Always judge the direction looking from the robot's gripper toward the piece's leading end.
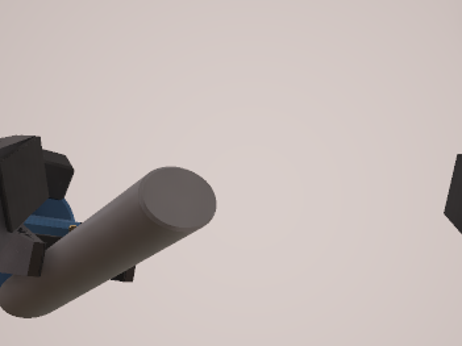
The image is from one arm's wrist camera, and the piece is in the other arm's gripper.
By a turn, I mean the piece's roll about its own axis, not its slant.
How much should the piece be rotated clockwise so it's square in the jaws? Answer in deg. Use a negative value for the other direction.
-18.5
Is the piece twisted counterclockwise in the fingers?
No
